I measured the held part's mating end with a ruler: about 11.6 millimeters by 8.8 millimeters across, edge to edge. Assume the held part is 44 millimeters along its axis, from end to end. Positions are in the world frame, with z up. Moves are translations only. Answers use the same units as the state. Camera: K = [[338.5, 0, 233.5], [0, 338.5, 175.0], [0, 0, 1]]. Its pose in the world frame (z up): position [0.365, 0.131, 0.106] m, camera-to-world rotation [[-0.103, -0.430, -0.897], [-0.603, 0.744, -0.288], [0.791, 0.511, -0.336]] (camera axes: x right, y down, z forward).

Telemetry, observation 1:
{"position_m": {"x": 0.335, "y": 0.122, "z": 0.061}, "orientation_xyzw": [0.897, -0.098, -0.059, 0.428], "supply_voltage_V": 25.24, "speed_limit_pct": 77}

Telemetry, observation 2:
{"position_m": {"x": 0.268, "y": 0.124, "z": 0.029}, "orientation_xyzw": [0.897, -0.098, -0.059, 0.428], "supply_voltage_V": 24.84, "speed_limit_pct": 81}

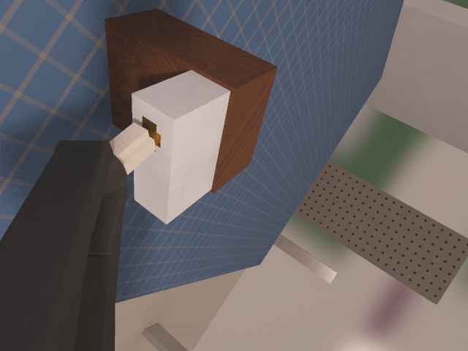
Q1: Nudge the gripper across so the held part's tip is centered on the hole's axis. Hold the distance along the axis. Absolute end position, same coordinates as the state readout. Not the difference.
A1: {"x": 0.268, "y": 0.124, "z": 0.029}
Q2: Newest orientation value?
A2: [0.897, -0.098, -0.059, 0.428]
